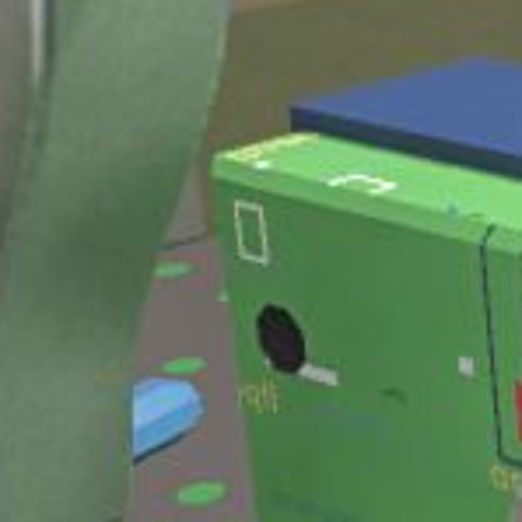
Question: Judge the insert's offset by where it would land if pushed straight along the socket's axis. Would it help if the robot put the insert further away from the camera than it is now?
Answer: Yes

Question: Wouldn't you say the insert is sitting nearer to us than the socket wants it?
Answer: Yes

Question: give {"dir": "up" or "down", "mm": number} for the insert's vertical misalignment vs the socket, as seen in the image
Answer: {"dir": "down", "mm": 2}

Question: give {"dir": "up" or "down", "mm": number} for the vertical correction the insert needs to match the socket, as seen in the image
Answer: {"dir": "up", "mm": 2}
